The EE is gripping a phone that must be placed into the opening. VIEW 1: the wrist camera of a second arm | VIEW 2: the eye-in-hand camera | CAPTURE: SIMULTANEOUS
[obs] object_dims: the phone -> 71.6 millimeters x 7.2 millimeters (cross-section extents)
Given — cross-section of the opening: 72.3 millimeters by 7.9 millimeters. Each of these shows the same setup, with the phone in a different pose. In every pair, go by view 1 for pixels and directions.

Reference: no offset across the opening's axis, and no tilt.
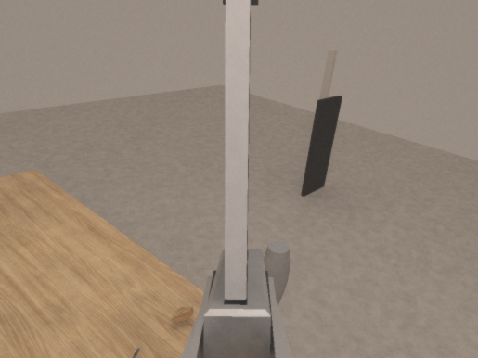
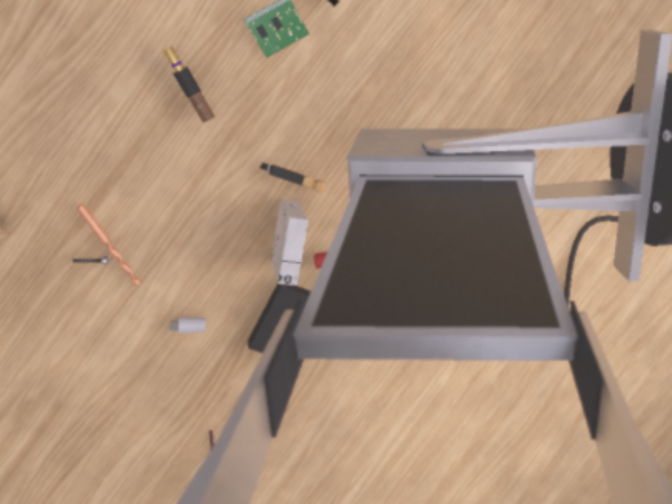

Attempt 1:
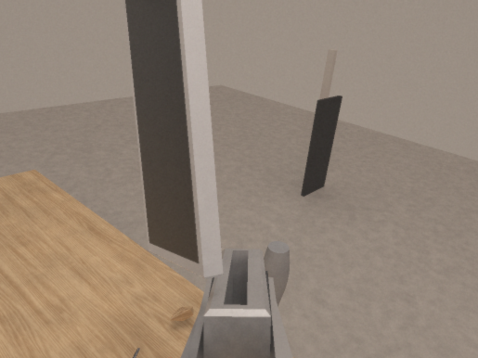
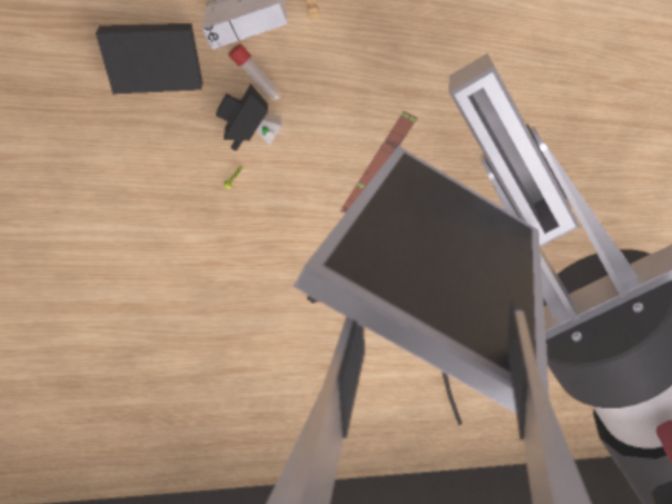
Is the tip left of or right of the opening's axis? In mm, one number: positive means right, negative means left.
-25.0
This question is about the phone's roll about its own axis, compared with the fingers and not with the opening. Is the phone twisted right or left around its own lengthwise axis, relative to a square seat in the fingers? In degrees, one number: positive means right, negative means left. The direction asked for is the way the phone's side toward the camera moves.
-30
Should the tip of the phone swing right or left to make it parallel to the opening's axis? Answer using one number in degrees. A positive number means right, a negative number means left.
-4
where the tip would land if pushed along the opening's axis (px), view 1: (179, 270)
